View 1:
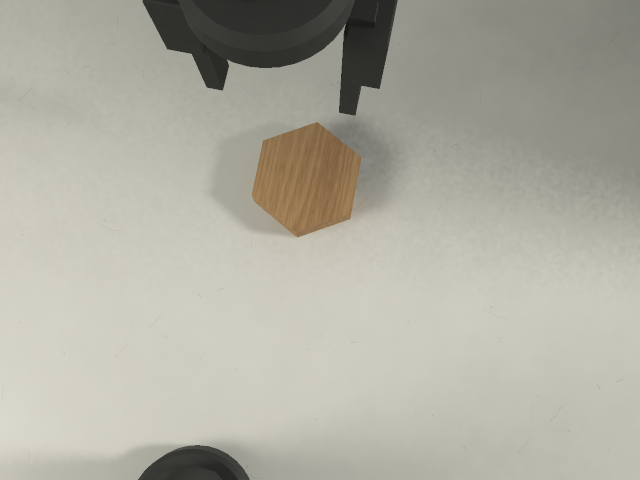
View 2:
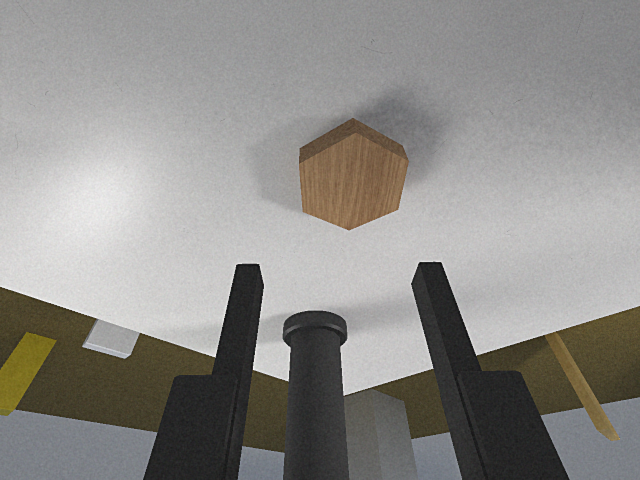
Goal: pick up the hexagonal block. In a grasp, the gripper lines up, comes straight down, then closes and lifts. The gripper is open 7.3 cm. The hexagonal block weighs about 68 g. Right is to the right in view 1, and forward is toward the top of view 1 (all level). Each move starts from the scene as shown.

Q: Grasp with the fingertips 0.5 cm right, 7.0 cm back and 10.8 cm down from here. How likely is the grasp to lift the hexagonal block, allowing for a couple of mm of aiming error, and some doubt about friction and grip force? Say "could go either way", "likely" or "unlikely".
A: unlikely

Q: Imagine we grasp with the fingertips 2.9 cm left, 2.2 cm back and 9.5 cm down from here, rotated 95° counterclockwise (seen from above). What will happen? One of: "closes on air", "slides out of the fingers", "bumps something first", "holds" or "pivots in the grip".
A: closes on air

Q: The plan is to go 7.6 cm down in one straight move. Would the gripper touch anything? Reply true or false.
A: false

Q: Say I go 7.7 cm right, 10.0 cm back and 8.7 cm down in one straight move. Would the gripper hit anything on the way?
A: No

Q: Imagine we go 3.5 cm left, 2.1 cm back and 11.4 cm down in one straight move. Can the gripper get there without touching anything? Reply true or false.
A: false

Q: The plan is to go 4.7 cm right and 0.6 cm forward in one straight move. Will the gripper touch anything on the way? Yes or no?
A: No
